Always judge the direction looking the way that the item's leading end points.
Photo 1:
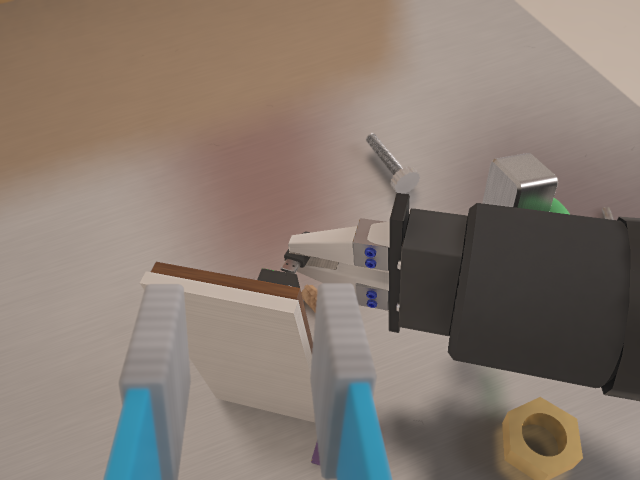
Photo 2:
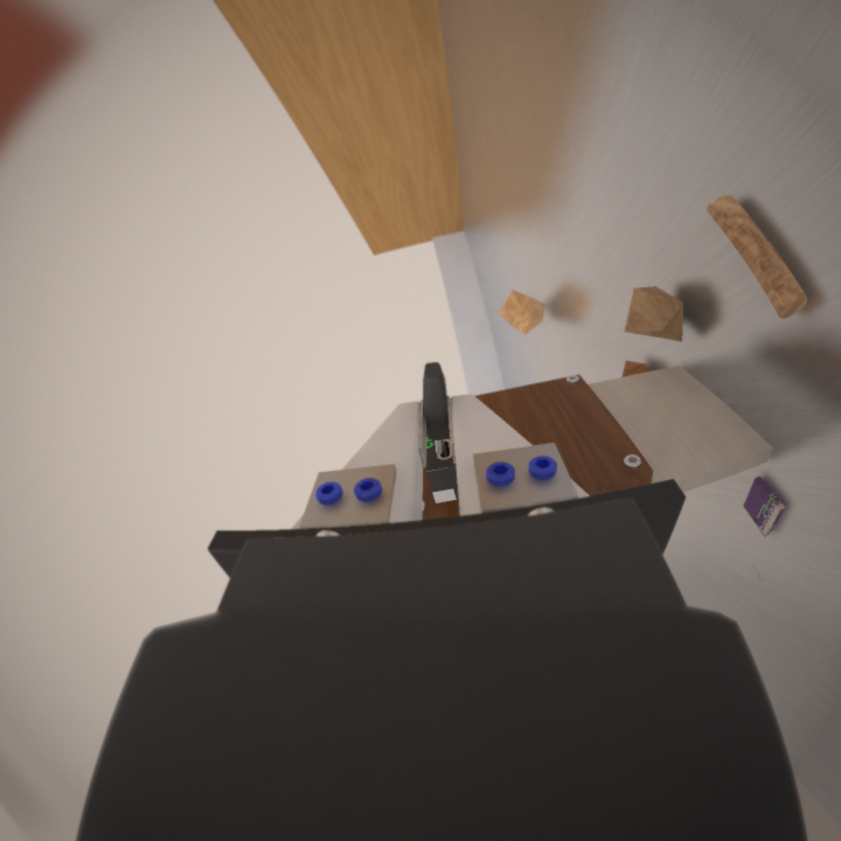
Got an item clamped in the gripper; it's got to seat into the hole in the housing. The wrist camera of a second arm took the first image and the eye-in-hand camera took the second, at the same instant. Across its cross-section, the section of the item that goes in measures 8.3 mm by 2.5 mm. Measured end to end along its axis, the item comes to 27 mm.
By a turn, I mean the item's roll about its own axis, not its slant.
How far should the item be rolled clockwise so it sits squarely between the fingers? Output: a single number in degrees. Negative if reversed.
0
